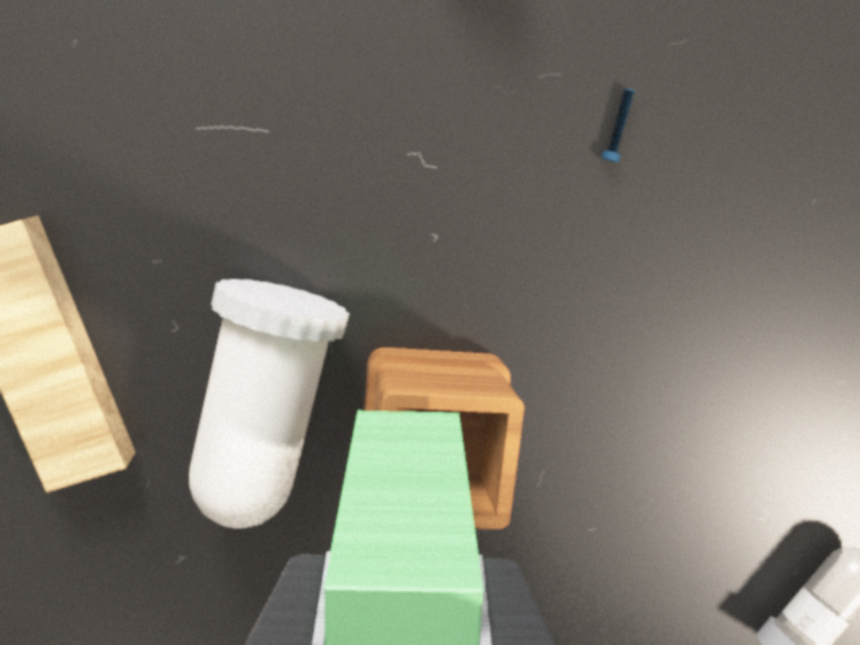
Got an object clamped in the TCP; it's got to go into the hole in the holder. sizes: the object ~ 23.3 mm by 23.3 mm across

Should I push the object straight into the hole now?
No. Tilt the object's tail end 6° to the right, pivoting on its tip. Twist it 4° clockwise, as seen from its tail end. Move the object 9.0 mm to the right and 6.6 mm further from the camera. Then slide it straight in.

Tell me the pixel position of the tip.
x=407, y=457

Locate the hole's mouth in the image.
x=448, y=463

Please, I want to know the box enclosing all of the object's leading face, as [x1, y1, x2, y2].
[357, 410, 458, 503]

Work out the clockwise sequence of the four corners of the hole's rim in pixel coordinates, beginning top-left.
x=397, y=407, x=509, y=413, x=496, y=516, x=387, y=512

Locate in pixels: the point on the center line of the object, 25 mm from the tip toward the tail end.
x=405, y=509

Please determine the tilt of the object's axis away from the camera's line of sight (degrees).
25

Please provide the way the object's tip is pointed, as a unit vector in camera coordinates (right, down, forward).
[-0.01, -0.27, 0.96]

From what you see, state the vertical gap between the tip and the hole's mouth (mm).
4.9

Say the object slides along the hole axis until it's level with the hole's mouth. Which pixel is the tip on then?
x=405, y=449
